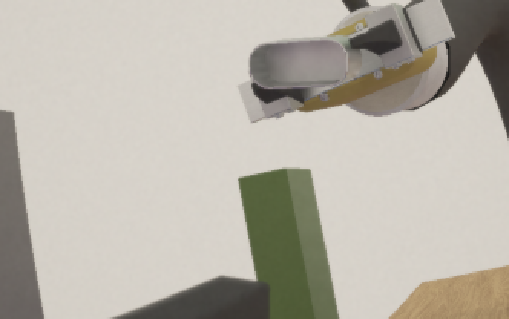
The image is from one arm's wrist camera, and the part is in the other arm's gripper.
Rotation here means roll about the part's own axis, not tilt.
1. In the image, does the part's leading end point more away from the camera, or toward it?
Toward
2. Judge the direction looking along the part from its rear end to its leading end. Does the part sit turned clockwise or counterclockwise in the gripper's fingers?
Counterclockwise
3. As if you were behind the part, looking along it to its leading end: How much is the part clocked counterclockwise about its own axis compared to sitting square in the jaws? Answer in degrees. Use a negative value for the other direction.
19
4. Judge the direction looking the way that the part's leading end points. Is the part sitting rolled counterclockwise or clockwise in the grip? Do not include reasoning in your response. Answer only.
Counterclockwise
